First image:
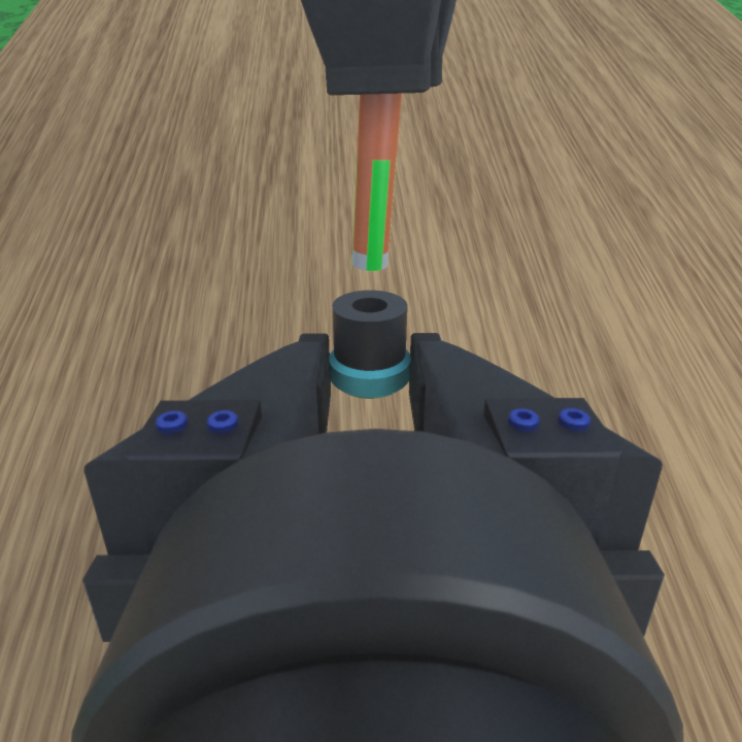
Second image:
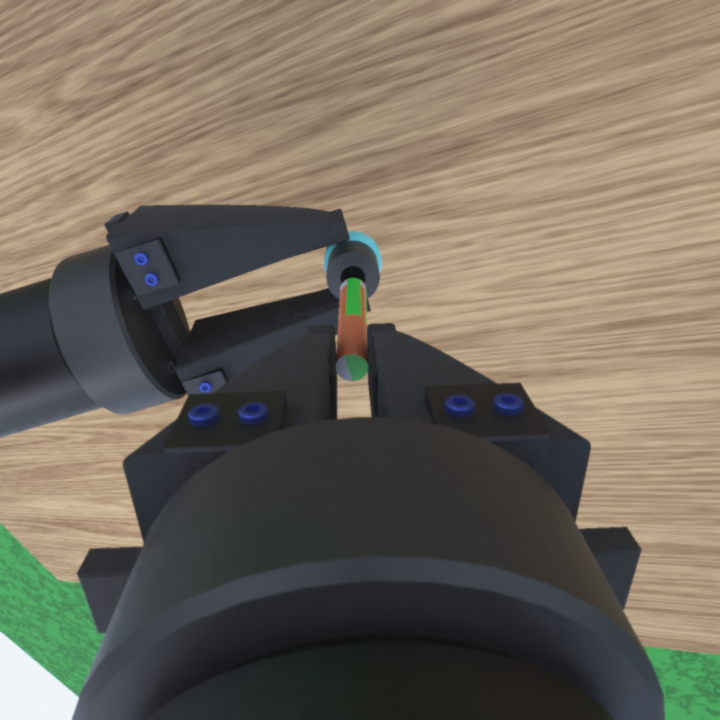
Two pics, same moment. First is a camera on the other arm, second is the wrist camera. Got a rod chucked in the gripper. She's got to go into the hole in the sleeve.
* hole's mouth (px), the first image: [369, 305]
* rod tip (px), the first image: [369, 263]
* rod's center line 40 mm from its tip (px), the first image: [380, 95]
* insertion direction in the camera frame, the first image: [0.00, 0.85, 0.52]
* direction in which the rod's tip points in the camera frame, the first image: [-0.06, 0.83, 0.55]
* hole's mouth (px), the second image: [353, 278]
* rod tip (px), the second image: [353, 289]
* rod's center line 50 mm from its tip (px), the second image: [351, 366]
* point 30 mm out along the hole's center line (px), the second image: [354, 310]
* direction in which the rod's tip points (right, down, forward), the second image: [0.00, -0.55, 0.83]
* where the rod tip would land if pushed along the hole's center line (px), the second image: [352, 278]
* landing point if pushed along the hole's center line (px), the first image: [369, 305]
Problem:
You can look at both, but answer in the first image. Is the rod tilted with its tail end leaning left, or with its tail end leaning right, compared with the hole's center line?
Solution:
right
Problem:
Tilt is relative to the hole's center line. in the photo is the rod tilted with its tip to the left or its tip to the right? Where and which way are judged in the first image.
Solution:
left
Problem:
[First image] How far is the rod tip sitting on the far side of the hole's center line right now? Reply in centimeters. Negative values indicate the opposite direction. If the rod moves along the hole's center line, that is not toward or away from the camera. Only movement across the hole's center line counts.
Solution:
0.00
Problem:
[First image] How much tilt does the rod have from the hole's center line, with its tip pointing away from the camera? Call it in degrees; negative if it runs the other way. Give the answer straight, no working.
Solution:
2
